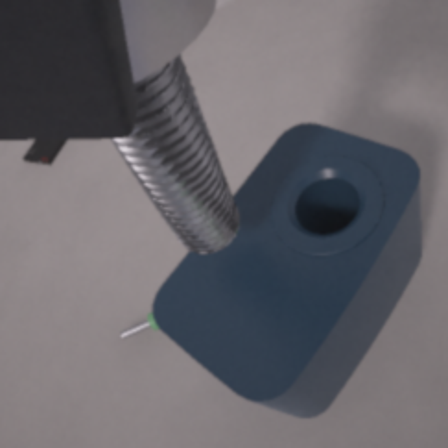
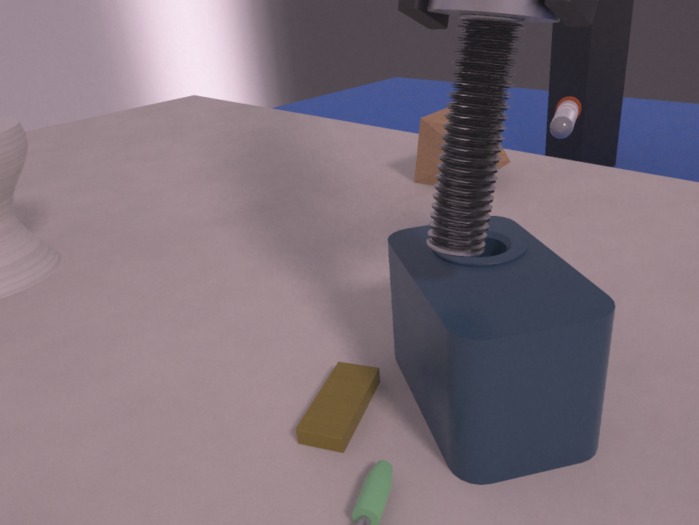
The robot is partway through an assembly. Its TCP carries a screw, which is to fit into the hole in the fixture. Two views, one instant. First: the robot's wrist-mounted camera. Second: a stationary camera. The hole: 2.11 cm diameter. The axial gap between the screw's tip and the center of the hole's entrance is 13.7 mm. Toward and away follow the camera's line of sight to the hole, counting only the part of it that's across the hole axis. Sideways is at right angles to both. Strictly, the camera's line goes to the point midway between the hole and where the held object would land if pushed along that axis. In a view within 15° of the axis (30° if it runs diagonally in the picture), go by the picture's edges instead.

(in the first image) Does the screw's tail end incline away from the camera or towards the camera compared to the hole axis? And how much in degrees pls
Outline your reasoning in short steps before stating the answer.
If it were straight, the screw would be seen about 40° from end-on
It's seen about 31° from end-on
Its tail end leans 40 - 31 = 9° towards the camera, so its tip points away from the camera
Answer: Towards, 9°
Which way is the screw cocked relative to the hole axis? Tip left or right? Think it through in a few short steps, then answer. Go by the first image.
Tip at (208, 224)
50 mm back along its center line: (148, 108)
If it were straight, that would be at (112, 106)
The difference has a component of 33.8 px right
At about 4.74 px/mm, that's 33.8 / 4.74 = 7.1 mm
Its tail end leans asin(7.1 / 50) = 8° that way, so its tip points left
Answer: Left
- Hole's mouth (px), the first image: (325, 201)
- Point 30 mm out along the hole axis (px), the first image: (301, 138)
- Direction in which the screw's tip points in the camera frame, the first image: [0.21, 0.60, 0.77]
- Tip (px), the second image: (454, 247)
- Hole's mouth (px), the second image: (478, 243)
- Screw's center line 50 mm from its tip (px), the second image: (479, 93)
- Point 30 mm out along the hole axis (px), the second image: (479, 168)
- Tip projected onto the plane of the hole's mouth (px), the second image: (455, 283)
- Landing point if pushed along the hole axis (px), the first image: (225, 246)
